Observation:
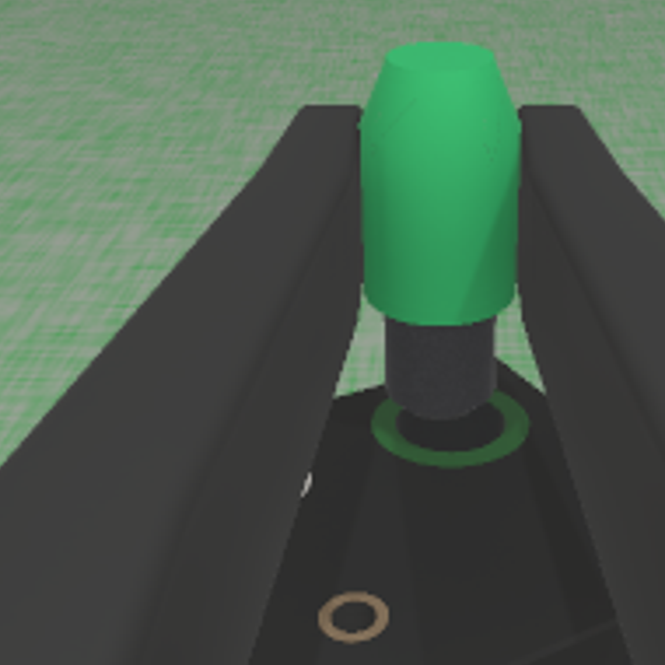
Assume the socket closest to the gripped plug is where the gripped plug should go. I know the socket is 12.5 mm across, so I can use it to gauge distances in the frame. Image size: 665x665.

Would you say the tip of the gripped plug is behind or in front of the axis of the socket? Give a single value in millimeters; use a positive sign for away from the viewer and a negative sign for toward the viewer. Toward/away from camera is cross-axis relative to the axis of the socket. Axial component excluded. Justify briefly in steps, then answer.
Tip at (440, 398), socket at (450, 422)
Gap along the axis ≈ 2.8 mm
Pushed straight in, it lands at (440, 419)
Its miss has a component of 2.6 px away from the viewer
Scale that way ≈ 4.66 px/mm
Offset = 2.6 / 4.66 = 0.6 mm
=> 0.6
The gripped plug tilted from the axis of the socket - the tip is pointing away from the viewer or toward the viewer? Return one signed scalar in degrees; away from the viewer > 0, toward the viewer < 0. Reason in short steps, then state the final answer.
If it were straight, the gripped plug would be seen about 60° from end-on
It's seen about 57° from end-on
Its upper end leans 60 - 57 = 3° toward the viewer, so its tip points away from the viewer
=> 3
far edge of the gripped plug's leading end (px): (440, 377)
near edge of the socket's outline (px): (450, 452)
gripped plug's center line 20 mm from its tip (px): (440, 238)
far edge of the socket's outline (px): (450, 394)
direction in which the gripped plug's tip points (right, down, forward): [0.00, 0.91, 0.41]
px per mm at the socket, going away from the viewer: 4.7
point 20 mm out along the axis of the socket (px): (451, 260)
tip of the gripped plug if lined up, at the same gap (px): (450, 400)
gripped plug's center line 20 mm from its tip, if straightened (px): (440, 234)
